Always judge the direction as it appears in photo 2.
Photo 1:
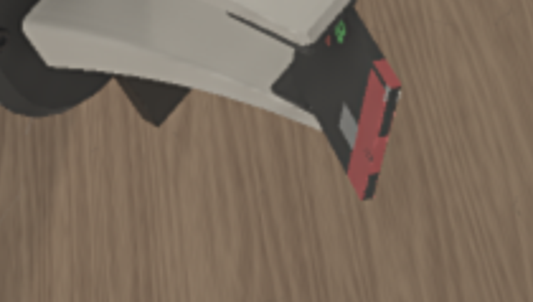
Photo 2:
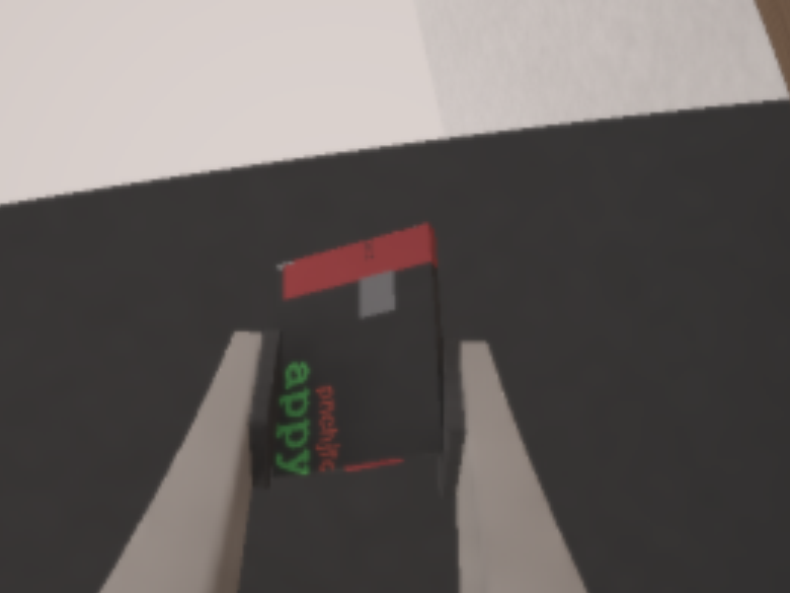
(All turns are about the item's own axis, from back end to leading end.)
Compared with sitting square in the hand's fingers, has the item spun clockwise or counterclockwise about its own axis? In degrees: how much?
28 degrees counterclockwise
